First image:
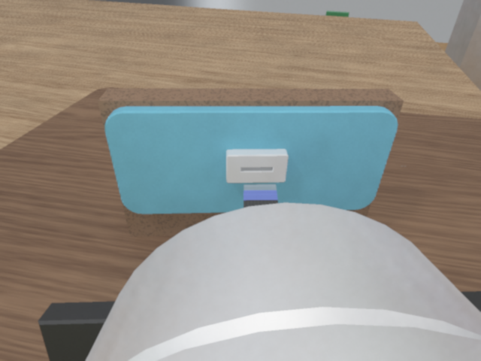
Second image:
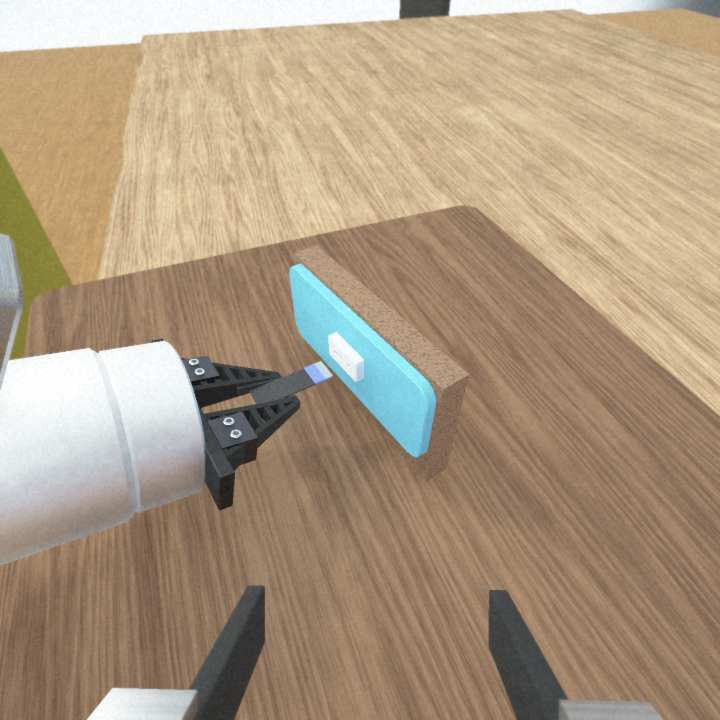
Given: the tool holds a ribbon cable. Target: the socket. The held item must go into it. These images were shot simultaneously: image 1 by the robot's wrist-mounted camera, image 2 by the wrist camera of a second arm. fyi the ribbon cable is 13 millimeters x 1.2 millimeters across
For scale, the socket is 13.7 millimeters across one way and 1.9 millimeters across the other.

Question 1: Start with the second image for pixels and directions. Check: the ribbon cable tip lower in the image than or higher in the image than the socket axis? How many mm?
1.3 mm lower
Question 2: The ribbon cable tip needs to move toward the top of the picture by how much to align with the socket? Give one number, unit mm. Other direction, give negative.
+1.3
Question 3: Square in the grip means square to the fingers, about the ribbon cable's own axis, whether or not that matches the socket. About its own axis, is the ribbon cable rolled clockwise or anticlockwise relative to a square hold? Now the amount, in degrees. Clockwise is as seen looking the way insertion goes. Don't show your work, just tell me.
0.0°
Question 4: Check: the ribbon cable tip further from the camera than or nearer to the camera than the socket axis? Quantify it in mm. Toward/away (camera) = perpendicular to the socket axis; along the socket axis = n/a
1.0 mm further
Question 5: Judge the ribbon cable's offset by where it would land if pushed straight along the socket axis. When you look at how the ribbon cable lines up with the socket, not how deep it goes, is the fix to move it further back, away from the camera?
No
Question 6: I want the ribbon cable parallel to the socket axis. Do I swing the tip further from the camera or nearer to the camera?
Further
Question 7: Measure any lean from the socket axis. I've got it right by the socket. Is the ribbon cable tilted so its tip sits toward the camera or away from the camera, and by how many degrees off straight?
Tip toward the camera, 2.4°
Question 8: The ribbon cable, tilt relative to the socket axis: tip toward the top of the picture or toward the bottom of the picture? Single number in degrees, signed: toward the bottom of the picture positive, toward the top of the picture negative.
+3.1
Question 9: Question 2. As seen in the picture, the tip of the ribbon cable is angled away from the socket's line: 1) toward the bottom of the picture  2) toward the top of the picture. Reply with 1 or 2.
1
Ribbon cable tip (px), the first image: (259, 185)
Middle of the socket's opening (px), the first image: (256, 169)
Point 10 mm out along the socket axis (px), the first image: (259, 183)
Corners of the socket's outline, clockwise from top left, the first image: (240, 167), (272, 167), (272, 171), (240, 171)
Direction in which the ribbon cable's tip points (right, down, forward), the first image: [0.01, -0.57, 0.82]
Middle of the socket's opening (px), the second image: (341, 358)
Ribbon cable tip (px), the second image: (326, 369)
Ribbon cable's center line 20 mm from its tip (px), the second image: (291, 383)
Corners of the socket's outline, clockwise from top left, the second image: (334, 350), (349, 365), (349, 367), (334, 352)
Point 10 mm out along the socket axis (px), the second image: (325, 366)
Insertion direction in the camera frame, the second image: [0.82, -0.41, 0.40]
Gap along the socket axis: 9.5 mm
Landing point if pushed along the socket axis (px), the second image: (342, 361)
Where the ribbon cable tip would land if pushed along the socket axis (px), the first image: (257, 172)
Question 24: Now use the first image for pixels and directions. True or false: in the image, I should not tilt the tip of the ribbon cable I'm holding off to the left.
False
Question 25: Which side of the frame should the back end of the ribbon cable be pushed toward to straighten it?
Right
